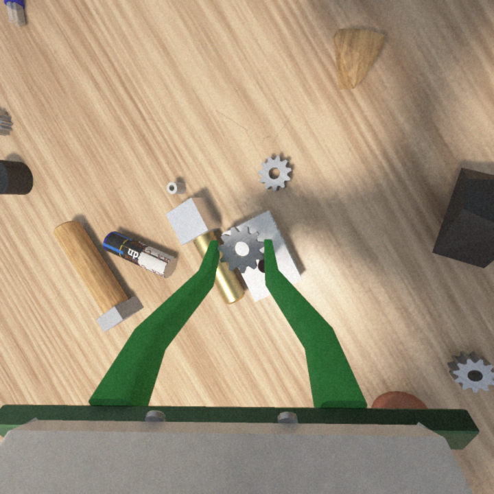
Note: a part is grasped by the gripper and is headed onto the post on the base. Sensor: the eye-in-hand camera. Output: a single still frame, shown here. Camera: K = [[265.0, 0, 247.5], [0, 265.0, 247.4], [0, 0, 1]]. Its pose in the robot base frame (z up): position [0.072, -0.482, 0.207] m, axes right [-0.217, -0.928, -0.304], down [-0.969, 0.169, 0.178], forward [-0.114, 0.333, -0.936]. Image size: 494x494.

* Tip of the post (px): [264, 266]
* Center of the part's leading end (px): [242, 248]
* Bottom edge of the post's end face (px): [264, 273]
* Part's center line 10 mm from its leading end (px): [240, 249]
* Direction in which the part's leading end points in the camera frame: [0.08, -0.09, 0.99]
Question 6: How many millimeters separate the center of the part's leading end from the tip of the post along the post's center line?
Can't tell exactly from nearly end-on: probably 0 to 13 mm. A side view would help.
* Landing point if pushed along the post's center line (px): [243, 247]
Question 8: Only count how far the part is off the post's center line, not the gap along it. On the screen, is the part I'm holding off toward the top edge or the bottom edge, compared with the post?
top
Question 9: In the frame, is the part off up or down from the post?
up
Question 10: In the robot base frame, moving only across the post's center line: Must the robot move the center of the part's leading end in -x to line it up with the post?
Yes
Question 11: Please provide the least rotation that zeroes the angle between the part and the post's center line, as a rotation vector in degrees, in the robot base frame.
[0, 1, 0]
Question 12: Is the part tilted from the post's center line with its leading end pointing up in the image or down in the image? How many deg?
Up, 1.0°
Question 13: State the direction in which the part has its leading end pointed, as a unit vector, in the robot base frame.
[-0.05, 0.24, -0.97]
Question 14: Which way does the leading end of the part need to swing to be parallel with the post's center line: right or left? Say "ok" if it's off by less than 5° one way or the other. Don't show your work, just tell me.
ok
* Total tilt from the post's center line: 1.0°
